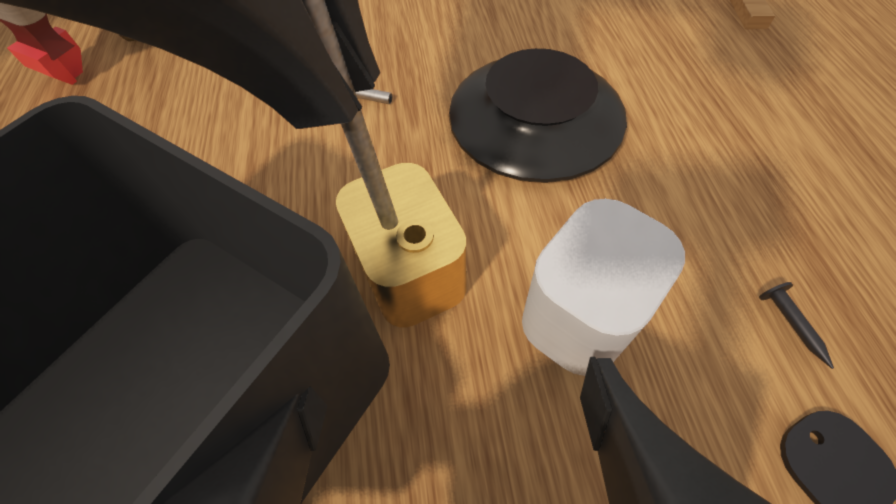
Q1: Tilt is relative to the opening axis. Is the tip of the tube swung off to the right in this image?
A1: Yes.

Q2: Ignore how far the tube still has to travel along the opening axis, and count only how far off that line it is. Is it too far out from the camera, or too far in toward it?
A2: Too far out from the camera, 3.7 mm.

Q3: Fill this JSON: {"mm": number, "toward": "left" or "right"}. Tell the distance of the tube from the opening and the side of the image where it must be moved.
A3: {"mm": 6.7, "toward": "right"}

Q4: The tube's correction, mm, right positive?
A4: 6.7 mm

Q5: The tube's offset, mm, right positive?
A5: -6.7 mm
